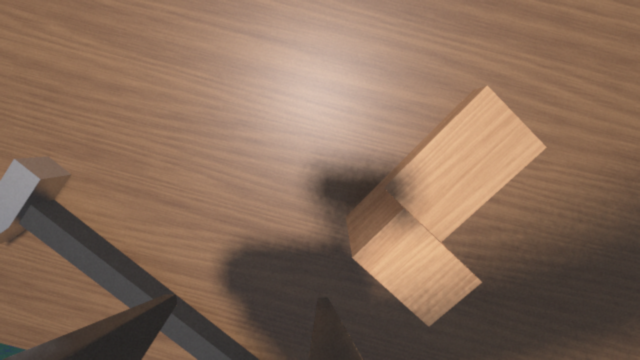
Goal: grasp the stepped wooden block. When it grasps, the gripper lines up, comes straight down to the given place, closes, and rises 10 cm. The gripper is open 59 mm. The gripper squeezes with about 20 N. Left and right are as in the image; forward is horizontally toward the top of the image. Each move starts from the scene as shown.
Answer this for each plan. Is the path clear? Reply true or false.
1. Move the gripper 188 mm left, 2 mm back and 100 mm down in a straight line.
false
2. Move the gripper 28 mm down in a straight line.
true
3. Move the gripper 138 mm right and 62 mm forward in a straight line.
true
